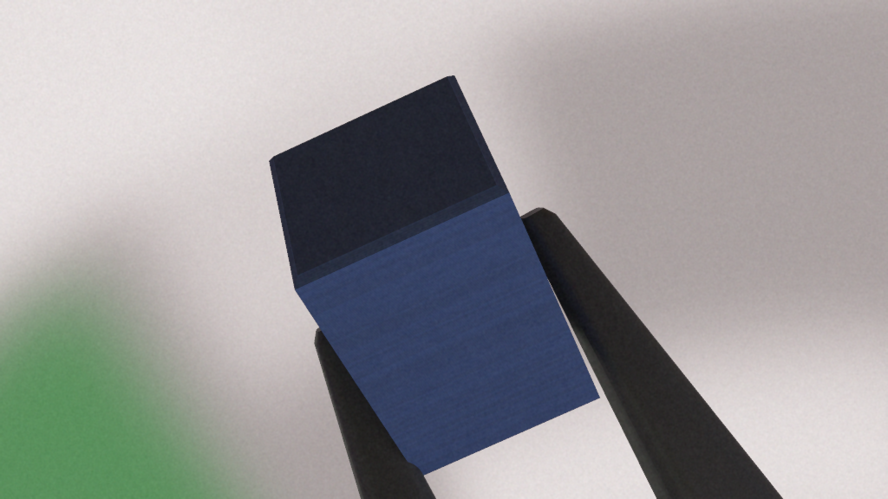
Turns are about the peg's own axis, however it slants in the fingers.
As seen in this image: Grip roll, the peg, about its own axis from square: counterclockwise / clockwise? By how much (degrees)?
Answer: Clockwise, 13°

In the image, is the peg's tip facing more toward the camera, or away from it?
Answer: Toward

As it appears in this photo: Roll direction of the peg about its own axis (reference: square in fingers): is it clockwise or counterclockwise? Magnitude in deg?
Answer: Clockwise, 13°

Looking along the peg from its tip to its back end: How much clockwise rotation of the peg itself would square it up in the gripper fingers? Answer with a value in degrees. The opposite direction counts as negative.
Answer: -13
